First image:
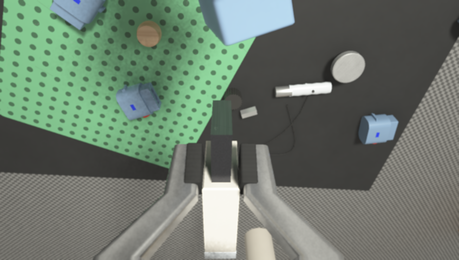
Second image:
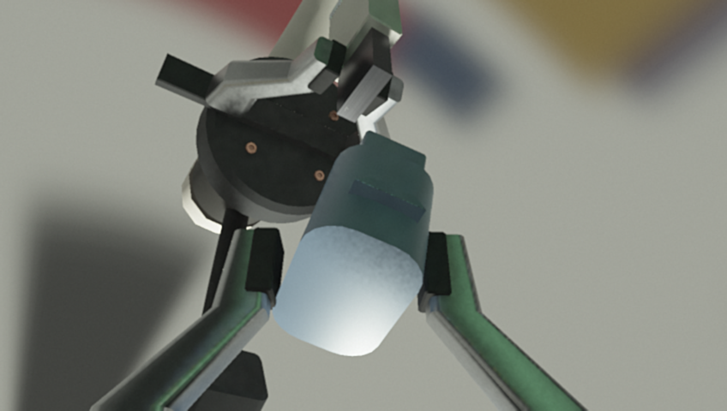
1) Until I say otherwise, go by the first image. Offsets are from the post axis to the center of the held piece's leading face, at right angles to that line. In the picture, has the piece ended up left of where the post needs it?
No
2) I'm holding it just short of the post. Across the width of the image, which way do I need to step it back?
To the left.
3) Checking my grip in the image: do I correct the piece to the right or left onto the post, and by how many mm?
Left, 6.1 mm
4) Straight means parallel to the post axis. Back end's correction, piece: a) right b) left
a
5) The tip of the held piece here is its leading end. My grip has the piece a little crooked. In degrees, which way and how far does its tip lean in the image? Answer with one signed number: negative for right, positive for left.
-16°
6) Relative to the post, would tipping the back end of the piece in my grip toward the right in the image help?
Yes
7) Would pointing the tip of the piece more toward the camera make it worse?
Yes
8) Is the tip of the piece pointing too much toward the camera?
Yes
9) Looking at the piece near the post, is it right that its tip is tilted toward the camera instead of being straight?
Yes
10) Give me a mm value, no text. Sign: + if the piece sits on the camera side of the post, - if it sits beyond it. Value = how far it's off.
3.7
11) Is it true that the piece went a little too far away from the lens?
No
